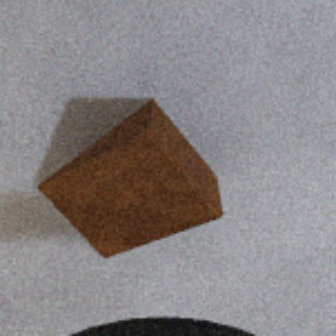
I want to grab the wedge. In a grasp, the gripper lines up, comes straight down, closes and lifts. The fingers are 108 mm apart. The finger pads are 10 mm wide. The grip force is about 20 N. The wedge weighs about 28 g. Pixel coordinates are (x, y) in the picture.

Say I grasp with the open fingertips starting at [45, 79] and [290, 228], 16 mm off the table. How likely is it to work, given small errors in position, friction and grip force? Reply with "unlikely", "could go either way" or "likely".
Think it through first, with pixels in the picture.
Way in: clear.
The fingers overlap it by 19 mm from their tips.
Width at the pads: 43 mm
Once gripped, the pads press on it about 10° from head-on.
Weight: about 28 g
Center of mass: [142, 180], 17 mm horizontally from the middle of where it's gripped
The pads can hold that.
Answer: likely
